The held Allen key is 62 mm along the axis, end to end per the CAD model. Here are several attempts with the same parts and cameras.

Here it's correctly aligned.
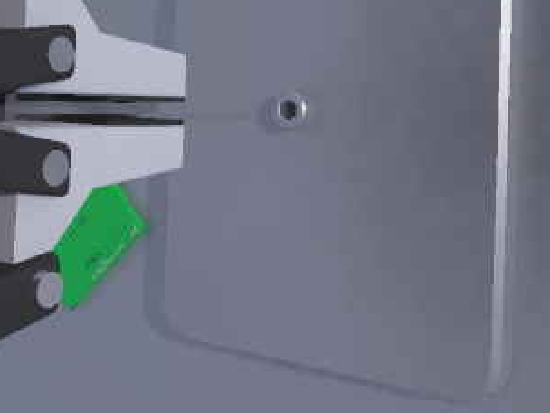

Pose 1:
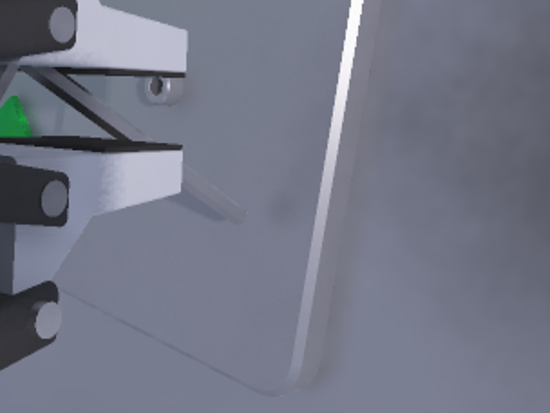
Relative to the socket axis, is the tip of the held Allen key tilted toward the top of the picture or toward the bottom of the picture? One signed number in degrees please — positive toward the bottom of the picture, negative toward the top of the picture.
26

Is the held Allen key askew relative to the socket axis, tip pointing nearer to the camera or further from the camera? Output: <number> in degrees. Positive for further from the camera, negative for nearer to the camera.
6

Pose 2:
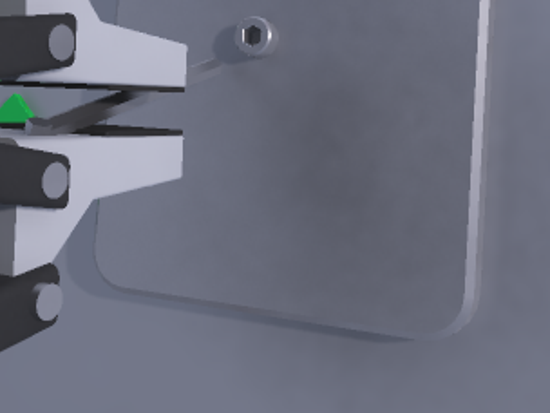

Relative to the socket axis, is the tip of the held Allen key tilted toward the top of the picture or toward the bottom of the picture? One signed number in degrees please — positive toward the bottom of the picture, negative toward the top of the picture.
-14

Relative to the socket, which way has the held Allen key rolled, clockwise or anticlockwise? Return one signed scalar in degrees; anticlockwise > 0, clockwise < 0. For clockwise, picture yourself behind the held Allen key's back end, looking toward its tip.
-18

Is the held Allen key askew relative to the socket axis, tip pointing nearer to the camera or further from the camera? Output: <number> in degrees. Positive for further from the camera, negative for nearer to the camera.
7
